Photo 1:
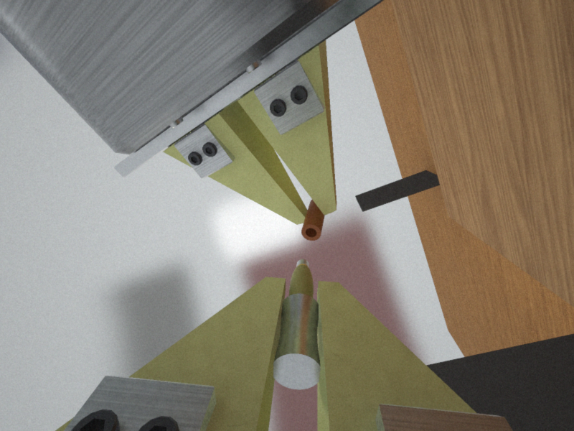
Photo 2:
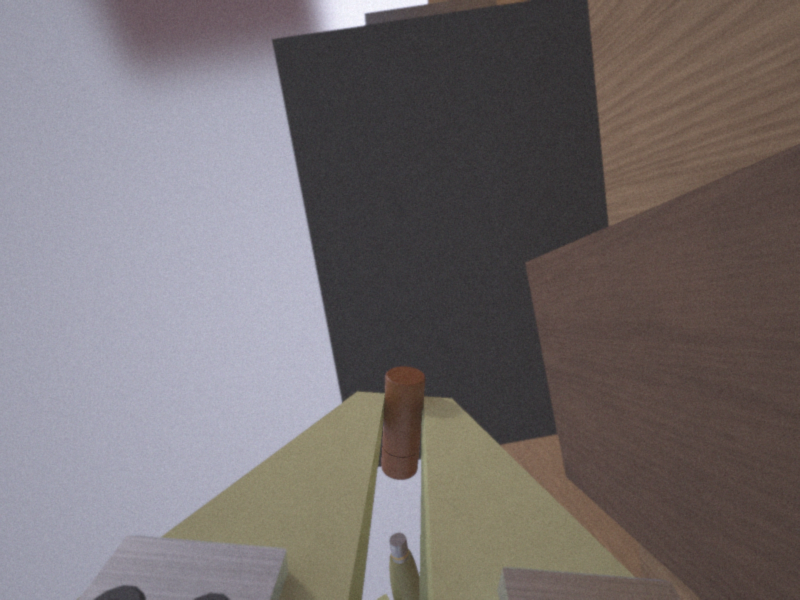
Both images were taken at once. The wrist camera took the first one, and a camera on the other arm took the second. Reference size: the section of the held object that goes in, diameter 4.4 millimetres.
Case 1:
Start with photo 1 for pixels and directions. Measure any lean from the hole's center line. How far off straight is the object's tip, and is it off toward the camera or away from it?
12°, away from the camera
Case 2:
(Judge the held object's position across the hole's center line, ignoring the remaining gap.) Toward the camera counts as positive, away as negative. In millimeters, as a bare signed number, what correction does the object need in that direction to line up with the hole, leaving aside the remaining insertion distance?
-1.2
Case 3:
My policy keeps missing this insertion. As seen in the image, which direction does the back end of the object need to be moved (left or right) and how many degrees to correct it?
Left, 6 degrees
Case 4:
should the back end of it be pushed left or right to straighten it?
left
